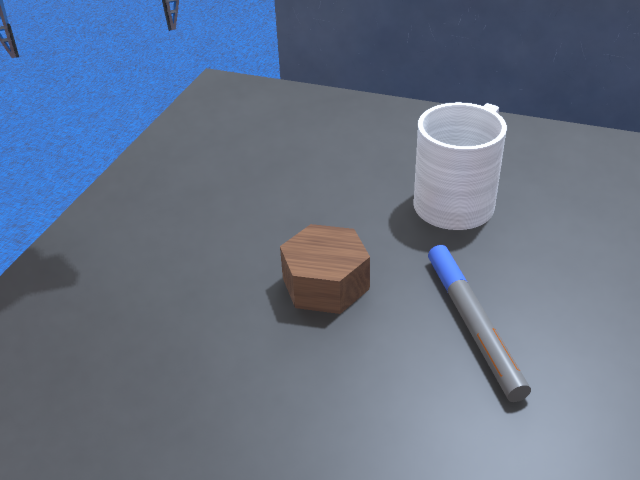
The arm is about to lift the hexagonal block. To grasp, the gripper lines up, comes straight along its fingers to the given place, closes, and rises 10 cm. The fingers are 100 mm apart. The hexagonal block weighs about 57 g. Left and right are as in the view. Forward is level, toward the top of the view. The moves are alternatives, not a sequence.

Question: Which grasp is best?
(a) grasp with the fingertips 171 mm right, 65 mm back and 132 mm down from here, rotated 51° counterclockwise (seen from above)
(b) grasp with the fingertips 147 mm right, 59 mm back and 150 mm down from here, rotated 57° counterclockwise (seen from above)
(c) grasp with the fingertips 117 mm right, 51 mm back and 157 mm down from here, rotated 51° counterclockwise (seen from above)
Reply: (b)

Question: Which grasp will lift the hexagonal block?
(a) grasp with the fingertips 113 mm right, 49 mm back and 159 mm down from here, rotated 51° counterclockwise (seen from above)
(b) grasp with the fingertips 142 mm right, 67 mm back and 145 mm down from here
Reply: (b)

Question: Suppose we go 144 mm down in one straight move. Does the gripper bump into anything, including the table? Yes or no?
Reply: No

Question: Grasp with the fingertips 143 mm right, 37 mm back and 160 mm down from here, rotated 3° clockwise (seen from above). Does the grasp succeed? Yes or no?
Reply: No

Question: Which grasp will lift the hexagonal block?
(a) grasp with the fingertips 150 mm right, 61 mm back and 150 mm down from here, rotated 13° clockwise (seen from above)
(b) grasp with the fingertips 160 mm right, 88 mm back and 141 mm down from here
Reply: (a)

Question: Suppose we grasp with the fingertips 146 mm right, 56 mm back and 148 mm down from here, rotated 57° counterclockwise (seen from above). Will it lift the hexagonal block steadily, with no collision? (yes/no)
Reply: yes

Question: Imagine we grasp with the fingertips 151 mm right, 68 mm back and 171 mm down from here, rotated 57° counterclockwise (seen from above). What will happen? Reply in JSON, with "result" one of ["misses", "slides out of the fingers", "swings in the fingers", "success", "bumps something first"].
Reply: {"result": "bumps something first"}

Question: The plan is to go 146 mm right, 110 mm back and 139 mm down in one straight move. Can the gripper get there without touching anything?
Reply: Yes

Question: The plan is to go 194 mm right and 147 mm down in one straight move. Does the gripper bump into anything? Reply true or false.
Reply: true

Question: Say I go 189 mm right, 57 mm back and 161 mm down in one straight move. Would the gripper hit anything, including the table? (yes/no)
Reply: yes
